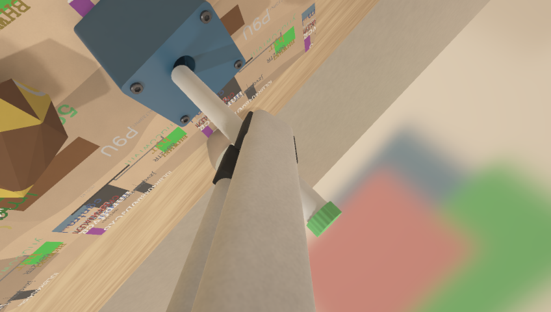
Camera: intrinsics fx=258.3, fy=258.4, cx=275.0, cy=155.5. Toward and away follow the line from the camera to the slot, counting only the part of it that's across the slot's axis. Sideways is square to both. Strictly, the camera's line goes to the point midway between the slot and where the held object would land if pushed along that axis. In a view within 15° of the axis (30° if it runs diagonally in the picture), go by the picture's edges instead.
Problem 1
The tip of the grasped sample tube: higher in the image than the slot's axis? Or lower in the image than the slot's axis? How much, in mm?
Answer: lower, 4.1 mm
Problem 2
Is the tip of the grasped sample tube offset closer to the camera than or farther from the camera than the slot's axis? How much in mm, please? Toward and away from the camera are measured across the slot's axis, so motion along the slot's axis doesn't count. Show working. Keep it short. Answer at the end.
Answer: Tip at (179, 73), slot at (185, 67)
Gap along the axis ≈ 2.4 mm
Pushed straight in, it lands at (177, 71)
Its miss has a component of 2.7 px closer to the camera
Scale that way ≈ 1.61 px/mm
Offset = 2.7 / 1.61 = 1.7 mm
Answer: closer, 1.7 mm
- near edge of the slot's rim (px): (177, 59)
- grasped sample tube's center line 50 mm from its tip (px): (240, 134)
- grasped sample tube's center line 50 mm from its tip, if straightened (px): (240, 134)
